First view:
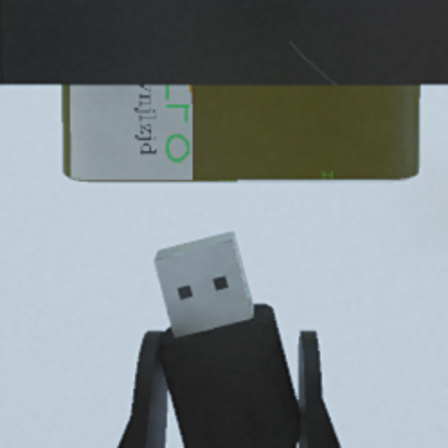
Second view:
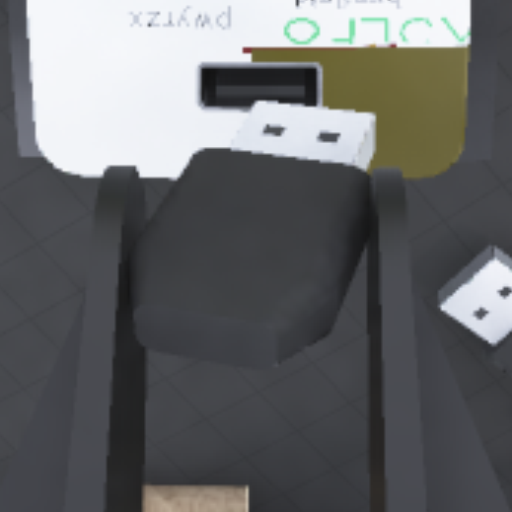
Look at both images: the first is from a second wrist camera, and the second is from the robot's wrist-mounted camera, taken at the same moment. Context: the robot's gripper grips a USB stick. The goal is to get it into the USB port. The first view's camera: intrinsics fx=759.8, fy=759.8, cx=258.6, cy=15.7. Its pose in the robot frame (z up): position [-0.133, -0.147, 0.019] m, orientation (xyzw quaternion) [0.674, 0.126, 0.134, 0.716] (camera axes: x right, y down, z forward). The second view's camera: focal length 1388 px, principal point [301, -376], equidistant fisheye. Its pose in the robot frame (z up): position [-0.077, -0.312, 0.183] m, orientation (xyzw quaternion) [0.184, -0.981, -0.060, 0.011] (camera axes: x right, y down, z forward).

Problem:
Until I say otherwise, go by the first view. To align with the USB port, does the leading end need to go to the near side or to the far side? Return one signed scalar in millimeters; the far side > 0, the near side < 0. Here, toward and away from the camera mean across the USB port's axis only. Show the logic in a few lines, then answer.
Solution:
The first view: leading end at [194, 244], USB port at [233, 159]
The second view: leading end at [315, 125], USB port at [259, 87]
Let g be the gap along the axis, d the offset away from the first view's camera, and s the offset to the right in the first view
s ≈ -5.8 mm
In the first view it looks 12.2 mm out along the axis: 0.97 g - 0.24 d - 0.01 s = 12.2
In the second view it looks 3.5 mm out along the axis: 0.44 g - 0.9 d + 0.01 s = 3.5
Solving: g = 13.1 mm, d = 2.5 mm
Final answer: -2.5
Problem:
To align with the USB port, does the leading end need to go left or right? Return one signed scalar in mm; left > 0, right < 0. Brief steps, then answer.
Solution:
Leading end at [194, 244], USB port at [233, 159]
Gap along the axis ≈ 13.1 mm
Pushed straight in, it lands at [193, 156]
Its miss has a component of 40.0 px left
Scale that way ≈ 6.95 px/mm
Offset = 40.0 / 6.95 = 5.8 mm
Final answer: -5.8
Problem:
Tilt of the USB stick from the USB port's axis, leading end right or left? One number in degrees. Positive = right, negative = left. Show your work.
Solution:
Leading end at [194, 244]
30 mm back along its center line: [245, 440]
If it were straight, that would be at [195, 441]
The difference has a component of 50.4 px right
At about 6.76 px/mm, that's 50.4 / 6.76 = 7.5 mm
Its tail end leans asin(7.5 / 30) = 14° that way, so its leading end points left
Final answer: -14
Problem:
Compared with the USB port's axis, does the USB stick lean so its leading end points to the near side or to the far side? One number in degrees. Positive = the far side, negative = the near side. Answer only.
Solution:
+3
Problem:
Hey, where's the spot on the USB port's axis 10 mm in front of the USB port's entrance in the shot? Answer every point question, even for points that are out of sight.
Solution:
[233, 228]
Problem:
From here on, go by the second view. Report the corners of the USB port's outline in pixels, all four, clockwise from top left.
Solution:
[200, 65], [317, 66], [317, 107], [202, 106]
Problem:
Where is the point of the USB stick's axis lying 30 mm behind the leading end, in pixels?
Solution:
[224, 300]
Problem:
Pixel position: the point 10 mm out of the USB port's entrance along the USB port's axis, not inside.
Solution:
[256, 129]
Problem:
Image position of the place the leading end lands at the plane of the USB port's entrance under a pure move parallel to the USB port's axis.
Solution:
[314, 69]
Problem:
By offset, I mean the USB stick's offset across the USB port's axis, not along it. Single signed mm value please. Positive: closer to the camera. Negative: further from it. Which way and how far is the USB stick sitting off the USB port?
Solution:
2.3
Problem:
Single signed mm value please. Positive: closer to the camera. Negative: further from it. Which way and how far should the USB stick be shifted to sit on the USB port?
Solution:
-2.3
